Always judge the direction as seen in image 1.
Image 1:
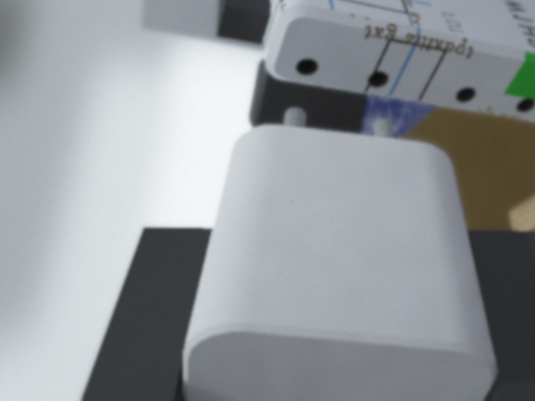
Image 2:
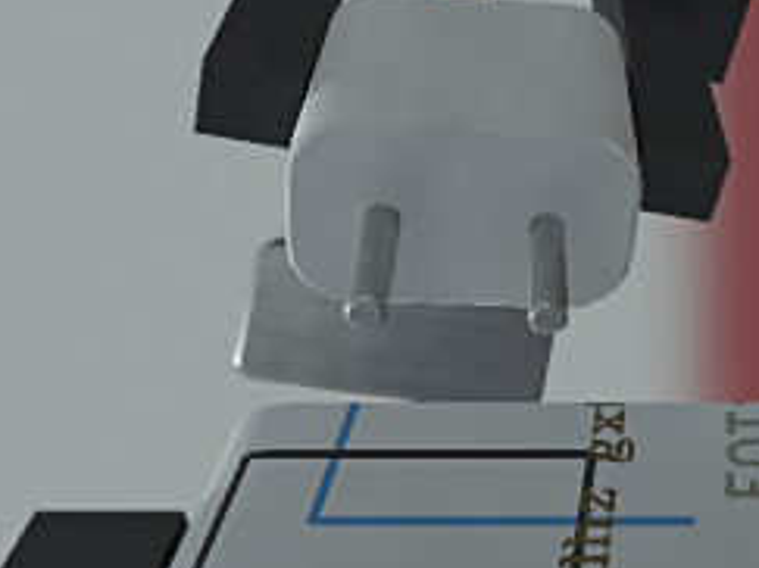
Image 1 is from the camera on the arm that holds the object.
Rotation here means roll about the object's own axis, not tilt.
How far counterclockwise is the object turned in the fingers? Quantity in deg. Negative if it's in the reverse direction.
-8.0
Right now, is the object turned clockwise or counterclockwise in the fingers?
clockwise
